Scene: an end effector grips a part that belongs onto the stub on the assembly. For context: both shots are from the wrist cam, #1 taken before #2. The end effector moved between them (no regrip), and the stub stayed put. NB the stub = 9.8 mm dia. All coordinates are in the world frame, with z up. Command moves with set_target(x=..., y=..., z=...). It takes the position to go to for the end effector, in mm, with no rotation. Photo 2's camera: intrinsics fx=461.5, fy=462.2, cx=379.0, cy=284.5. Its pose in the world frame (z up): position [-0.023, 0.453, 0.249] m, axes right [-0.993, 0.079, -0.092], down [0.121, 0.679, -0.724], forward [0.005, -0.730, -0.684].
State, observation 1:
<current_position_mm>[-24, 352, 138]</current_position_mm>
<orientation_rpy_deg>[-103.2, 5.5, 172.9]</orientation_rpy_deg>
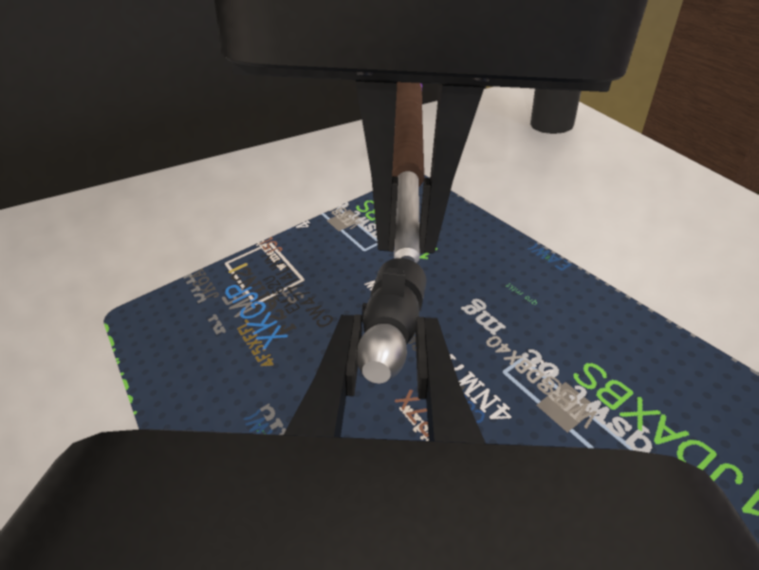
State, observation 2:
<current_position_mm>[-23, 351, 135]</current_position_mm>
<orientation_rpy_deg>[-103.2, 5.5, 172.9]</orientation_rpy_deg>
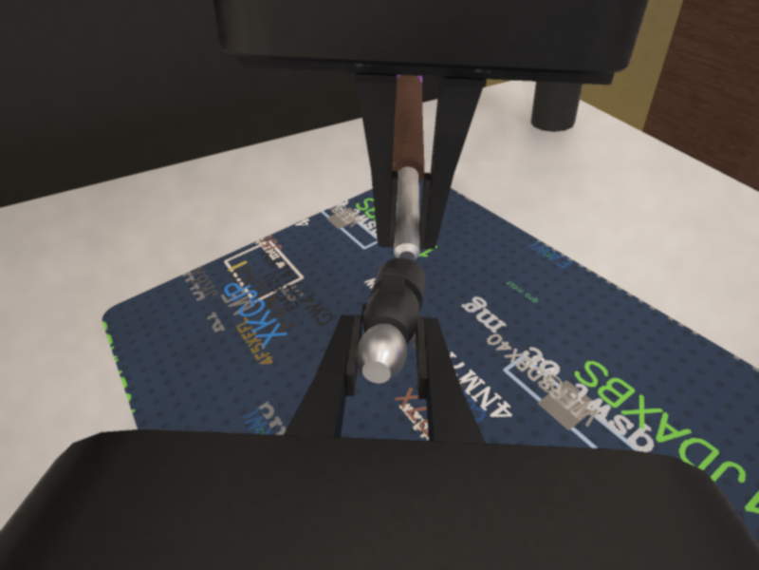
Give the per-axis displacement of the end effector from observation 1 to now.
[1, -1, -3]
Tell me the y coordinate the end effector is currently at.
351 mm
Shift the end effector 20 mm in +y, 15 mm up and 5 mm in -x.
set_target(x=-28, y=371, z=150)
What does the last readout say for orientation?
[-103.2, 5.5, 172.9]
